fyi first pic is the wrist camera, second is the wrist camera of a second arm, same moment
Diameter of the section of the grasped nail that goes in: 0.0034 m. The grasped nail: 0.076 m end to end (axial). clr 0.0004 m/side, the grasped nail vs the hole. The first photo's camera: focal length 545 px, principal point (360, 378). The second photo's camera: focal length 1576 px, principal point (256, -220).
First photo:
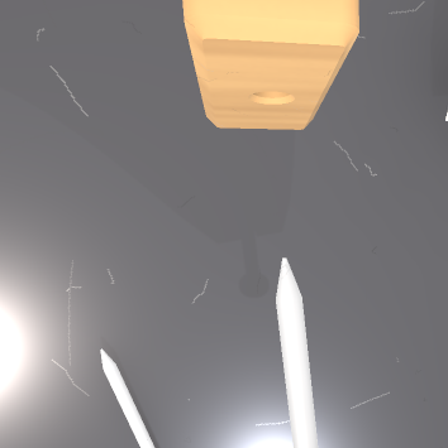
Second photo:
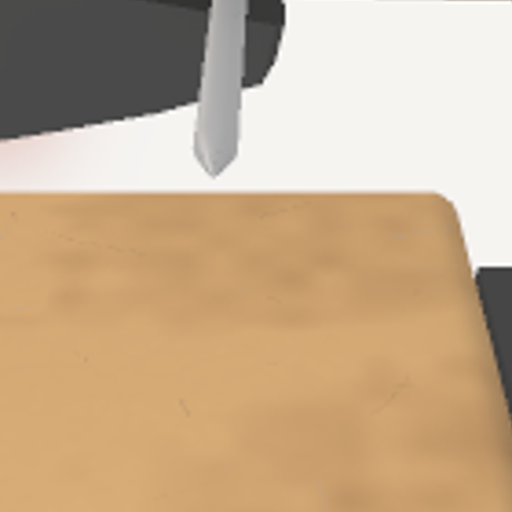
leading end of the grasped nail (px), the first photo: (284, 258)
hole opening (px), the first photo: (271, 98)
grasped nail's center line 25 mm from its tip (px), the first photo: (305, 443)
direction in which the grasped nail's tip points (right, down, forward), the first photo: [-0.08, -0.97, -0.25]
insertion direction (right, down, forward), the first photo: [-0.02, -0.97, -0.22]
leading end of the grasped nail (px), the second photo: (212, 175)
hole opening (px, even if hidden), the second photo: (169, 302)
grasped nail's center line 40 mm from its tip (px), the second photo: (228, 7)
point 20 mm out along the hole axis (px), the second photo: (183, 153)
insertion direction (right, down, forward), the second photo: [0.00, 0.22, -0.98]
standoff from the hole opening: 18 mm
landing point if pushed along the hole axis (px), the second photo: (205, 312)
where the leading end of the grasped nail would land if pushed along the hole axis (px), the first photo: (276, 103)
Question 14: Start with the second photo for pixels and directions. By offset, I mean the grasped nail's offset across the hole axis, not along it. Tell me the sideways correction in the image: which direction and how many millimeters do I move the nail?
Left, 2 mm
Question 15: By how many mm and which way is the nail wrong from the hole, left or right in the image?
2 mm right
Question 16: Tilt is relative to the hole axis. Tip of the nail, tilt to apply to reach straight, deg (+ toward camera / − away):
-3°
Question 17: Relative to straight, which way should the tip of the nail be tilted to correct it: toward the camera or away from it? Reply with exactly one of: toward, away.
away
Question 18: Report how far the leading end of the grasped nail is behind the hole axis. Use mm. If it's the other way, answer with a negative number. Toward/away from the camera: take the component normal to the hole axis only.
0
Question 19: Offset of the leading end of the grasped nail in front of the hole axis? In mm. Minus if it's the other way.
0
